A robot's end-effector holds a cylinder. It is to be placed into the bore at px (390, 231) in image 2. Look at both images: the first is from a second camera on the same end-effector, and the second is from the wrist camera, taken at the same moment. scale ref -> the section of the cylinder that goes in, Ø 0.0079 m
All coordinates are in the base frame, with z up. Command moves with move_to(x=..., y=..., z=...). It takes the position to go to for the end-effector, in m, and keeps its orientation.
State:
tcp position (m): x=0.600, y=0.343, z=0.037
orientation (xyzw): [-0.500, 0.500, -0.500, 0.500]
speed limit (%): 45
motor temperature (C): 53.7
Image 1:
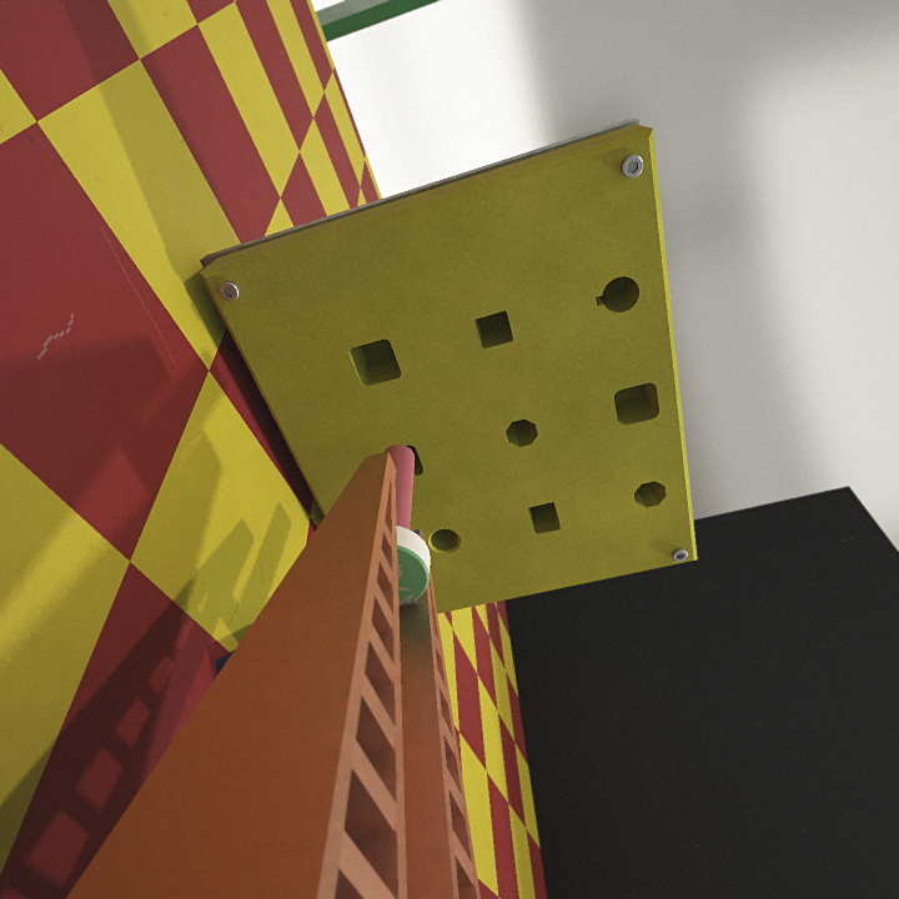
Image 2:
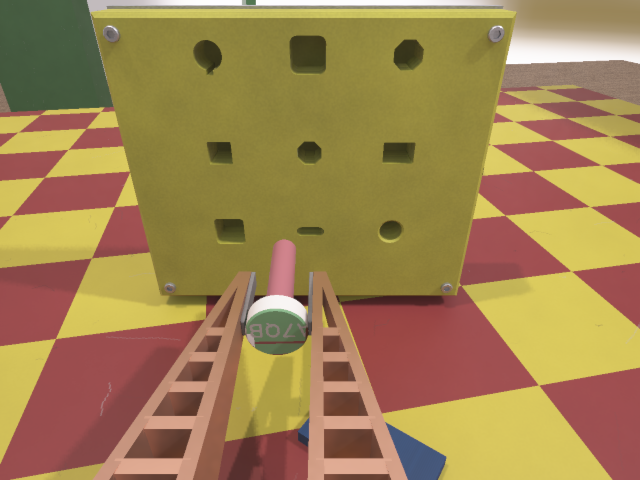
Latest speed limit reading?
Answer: 45%
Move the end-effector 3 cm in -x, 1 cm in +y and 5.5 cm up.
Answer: move_to(x=0.570, y=0.353, z=0.092)
